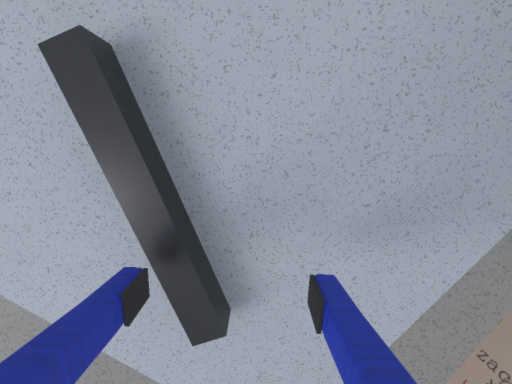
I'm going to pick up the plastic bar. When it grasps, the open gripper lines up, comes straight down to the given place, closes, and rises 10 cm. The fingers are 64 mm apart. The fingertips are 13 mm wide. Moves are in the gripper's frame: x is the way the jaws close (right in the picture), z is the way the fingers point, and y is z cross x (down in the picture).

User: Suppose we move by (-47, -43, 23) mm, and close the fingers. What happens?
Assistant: It's held firmly, and lifts cleanly.

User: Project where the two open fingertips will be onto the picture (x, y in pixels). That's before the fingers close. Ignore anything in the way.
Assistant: (62, 163) and (202, 168)

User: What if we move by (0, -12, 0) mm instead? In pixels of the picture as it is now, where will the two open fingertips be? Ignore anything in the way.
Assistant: (147, 254) and (310, 260)

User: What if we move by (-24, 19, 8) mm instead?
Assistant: (108, 306) and (248, 311)

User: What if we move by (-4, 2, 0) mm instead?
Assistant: (139, 285) and (297, 291)

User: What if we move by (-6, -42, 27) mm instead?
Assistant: (156, 168) and (292, 173)

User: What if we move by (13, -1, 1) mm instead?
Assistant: (181, 281) and (339, 287)
